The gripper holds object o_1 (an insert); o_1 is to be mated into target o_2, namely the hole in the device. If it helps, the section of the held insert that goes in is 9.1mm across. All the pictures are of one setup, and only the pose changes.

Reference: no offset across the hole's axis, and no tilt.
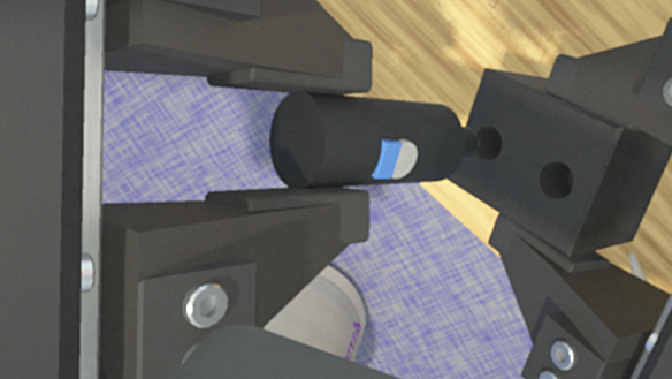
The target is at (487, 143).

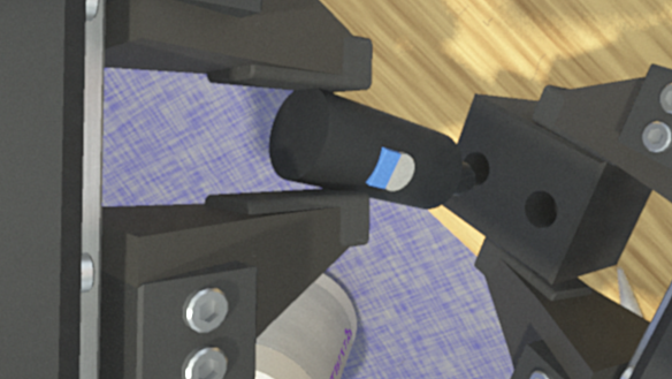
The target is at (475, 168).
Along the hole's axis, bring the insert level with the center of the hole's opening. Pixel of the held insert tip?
(485, 179)
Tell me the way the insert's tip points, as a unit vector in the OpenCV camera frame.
[0.67, 0.22, 0.70]

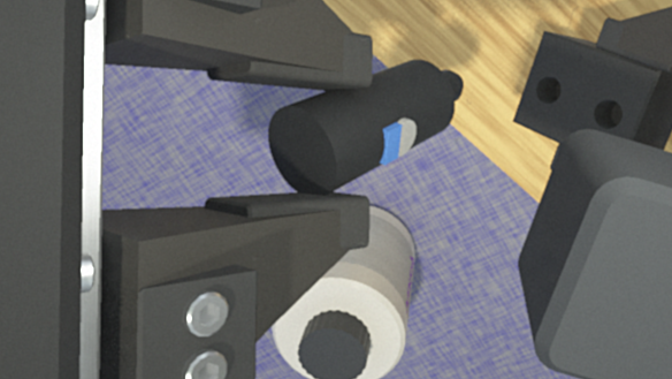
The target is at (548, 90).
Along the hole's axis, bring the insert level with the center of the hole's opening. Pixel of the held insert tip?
(560, 90)
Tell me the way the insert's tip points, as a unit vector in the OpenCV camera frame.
[0.60, -0.32, 0.73]

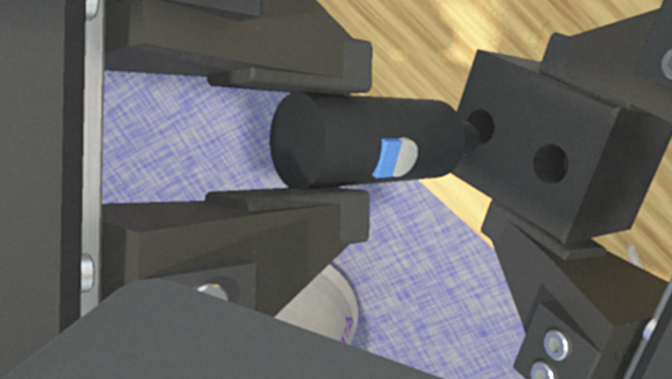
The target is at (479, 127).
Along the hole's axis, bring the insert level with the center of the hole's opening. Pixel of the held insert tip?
(473, 138)
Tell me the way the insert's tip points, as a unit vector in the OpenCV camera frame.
[0.70, -0.01, 0.71]

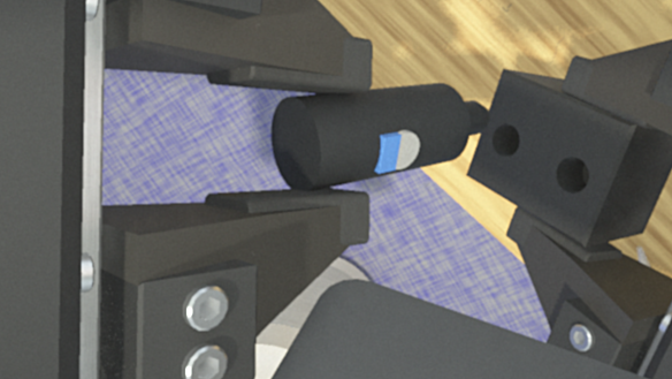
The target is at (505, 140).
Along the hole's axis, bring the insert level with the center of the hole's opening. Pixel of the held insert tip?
(521, 119)
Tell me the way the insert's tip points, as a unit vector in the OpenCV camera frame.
[0.75, -0.13, 0.64]

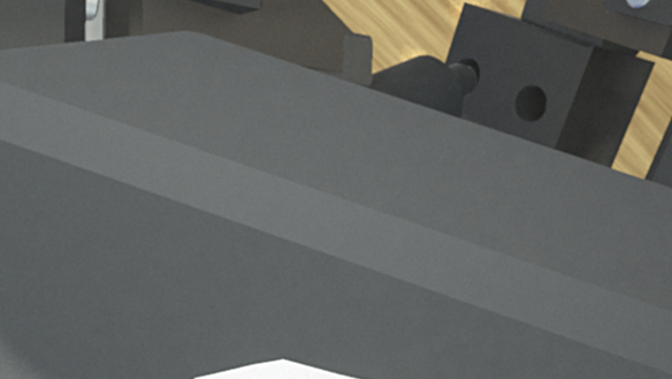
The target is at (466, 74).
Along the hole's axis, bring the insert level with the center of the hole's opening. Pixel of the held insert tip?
(489, 79)
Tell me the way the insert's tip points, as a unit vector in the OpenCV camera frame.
[0.67, -0.36, 0.65]

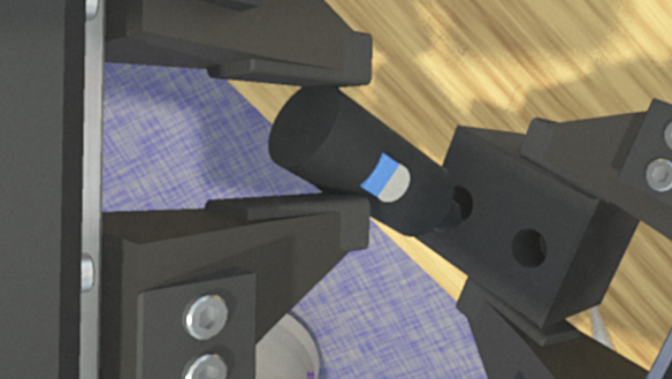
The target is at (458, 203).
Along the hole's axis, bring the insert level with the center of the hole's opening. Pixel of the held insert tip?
(456, 219)
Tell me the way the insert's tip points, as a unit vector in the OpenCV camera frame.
[0.58, 0.44, 0.68]
